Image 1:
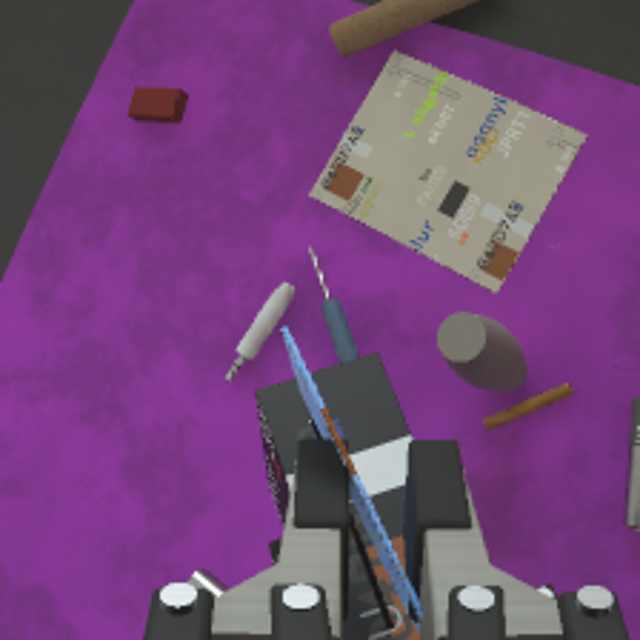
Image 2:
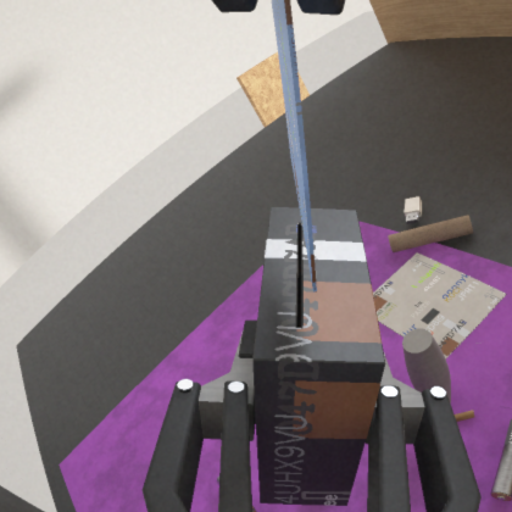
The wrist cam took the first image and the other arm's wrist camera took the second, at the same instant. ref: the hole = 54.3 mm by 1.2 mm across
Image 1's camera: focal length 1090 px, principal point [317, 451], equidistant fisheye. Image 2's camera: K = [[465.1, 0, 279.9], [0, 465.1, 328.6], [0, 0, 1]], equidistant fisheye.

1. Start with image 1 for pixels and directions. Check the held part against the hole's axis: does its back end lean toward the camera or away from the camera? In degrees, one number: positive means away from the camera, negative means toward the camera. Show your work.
Tip at [353, 498]
50 mm back along its center line: [360, 499]
If it were straight, that would be at [362, 414]
The difference has a component of 80.8 px toward the camera
At about 5.43 px/mm, that's 80.8 / 5.43 = 14.9 mm
Its back end leans asin(14.9 / 50) = 17° that way, so its tip points away from the camera
Answer: -17
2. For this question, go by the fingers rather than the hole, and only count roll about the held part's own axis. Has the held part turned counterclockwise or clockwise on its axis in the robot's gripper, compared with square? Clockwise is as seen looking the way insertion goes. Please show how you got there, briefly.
Across its tip, its midline runs from [303, 393] to [404, 603]
Square in the fingers, that would run from [354, 381] to [352, 615]
So it's rolled about 26° counterclockwise
Answer: Counterclockwise
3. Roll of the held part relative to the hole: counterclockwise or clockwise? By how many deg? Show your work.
Across its tip, its midline runs from [303, 393] to [404, 603]
Matched to the hole, that would run from [315, 388] to [392, 608]
So it's rolled about 6° counterclockwise
Answer: Counterclockwise, 6 deg
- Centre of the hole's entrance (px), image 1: [351, 521]
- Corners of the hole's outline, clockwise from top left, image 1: [312, 423], [317, 421], [392, 623], [387, 625]
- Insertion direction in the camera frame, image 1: [0.00, 0.34, 0.94]
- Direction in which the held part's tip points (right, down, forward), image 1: [0.01, 0.04, 1.00]
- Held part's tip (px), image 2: [302, 215]
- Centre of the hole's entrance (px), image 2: [299, 266]
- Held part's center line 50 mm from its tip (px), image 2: [284, 50]
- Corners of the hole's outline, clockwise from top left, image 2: [298, 224], [301, 224], [301, 324], [297, 324]
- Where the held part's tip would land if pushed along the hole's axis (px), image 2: [300, 266]
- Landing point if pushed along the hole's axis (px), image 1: [351, 520]
